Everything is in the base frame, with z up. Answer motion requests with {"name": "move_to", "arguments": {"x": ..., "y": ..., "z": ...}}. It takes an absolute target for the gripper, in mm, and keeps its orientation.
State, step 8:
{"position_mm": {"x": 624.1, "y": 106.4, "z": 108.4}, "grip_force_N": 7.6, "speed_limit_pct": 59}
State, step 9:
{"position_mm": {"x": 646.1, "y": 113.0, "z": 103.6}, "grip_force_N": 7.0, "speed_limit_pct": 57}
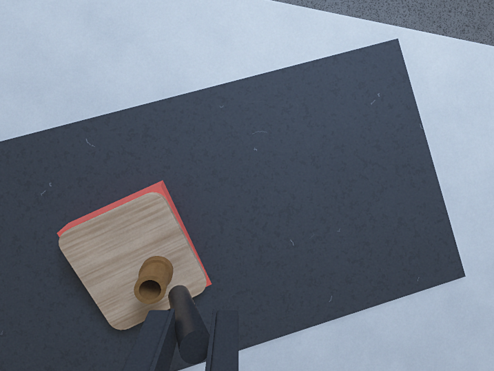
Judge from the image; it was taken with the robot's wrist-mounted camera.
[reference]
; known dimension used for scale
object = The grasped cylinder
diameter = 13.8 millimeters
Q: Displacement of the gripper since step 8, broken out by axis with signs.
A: {"x": 22.0, "y": 6.6, "z": -4.8}
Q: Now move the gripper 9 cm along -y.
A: {"name": "move_to", "arguments": {"x": 646.1, "y": 23.0, "z": 103.6}}
